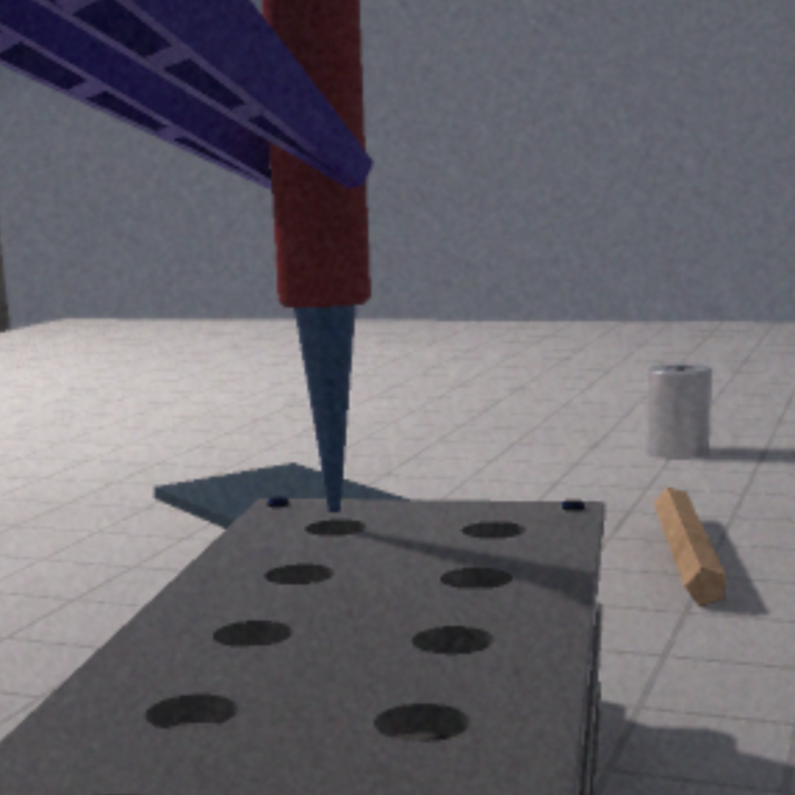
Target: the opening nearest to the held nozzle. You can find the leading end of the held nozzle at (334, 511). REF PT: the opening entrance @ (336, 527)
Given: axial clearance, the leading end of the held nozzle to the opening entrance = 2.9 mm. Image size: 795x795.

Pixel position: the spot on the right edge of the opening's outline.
(367, 526)

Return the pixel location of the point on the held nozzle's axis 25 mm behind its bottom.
(327, 367)

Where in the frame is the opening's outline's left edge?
(304, 529)

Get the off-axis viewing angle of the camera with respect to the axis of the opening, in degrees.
75

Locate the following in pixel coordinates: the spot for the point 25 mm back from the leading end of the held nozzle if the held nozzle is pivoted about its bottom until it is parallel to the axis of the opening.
(328, 368)

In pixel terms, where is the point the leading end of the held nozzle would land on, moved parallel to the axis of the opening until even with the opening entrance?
(335, 527)

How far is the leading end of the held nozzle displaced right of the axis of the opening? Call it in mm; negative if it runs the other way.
0

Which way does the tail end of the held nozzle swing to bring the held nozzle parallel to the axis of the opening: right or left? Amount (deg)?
0°
